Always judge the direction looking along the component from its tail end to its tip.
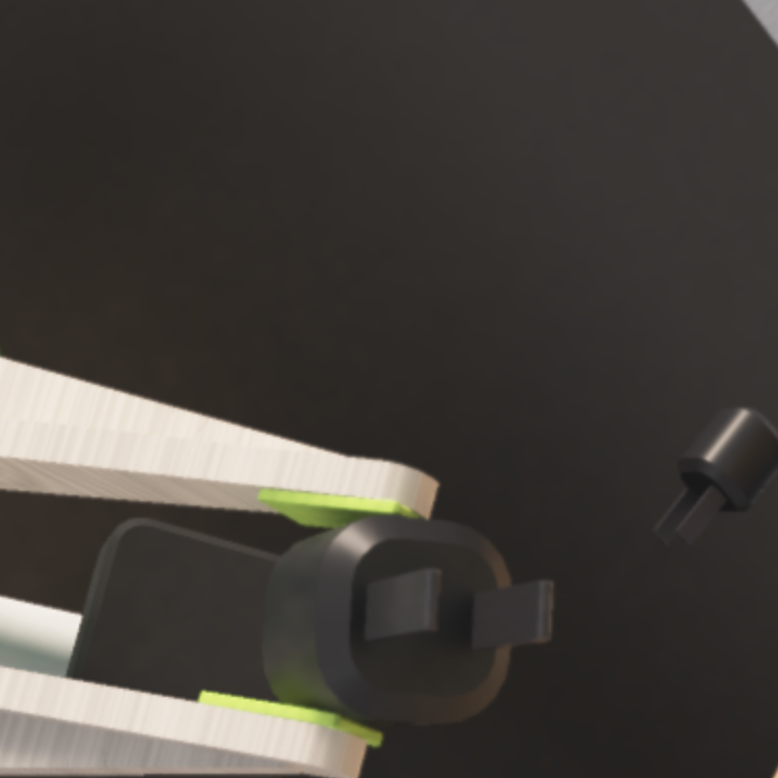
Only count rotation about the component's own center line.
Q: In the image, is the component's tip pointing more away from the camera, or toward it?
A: toward

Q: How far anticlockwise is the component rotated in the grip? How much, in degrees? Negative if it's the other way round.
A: -13

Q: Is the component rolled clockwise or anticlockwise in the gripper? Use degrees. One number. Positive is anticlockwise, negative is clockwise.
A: -13
